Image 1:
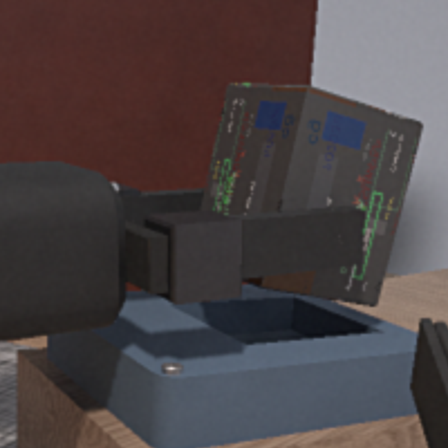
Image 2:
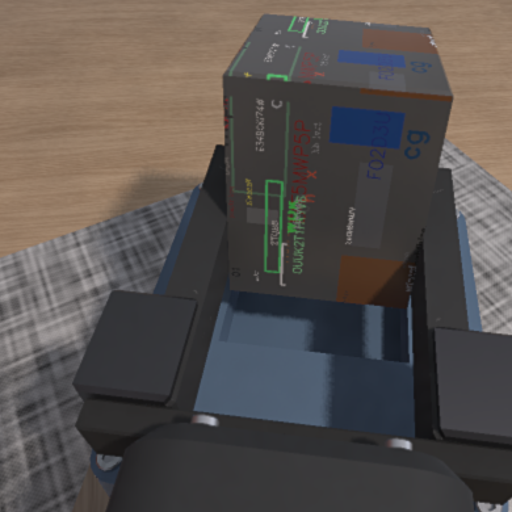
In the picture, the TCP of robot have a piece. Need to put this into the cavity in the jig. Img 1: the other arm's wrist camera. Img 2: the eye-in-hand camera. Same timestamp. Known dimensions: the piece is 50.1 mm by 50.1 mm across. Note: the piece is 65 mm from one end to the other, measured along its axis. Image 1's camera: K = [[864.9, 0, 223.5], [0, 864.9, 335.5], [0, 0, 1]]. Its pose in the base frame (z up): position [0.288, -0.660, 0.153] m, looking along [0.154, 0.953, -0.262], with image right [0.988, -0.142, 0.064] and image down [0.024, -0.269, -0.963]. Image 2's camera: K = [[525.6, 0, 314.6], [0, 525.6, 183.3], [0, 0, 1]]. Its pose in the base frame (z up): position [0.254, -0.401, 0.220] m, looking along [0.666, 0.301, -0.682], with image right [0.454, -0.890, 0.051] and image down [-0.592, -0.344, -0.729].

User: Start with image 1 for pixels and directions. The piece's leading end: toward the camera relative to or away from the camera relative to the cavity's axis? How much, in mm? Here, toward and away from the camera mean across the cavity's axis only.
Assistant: away, 1 mm
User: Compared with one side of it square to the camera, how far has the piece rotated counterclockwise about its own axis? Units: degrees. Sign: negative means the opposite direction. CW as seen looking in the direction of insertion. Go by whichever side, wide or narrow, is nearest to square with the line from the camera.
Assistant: 35
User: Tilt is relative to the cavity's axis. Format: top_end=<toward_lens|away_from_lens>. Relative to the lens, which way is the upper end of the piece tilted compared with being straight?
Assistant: top_end=away_from_lens
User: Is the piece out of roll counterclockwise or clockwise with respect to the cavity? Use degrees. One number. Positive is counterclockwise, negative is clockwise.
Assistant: 0
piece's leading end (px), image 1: (280, 283)
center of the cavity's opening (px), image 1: (273, 317)
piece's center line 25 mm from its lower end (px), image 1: (296, 215)
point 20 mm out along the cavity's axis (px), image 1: (277, 263)
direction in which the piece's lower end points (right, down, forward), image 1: [-0.22, 0.96, 0.16]
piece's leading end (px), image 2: (324, 245)
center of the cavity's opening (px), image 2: (321, 274)
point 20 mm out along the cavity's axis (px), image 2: (325, 235)
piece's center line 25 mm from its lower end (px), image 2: (330, 179)
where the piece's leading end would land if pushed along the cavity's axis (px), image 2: (321, 269)
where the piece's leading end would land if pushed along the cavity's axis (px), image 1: (277, 317)
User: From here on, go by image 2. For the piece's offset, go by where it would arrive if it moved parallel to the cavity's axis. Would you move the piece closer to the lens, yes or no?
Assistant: Yes
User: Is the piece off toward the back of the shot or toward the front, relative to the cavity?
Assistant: Toward the back
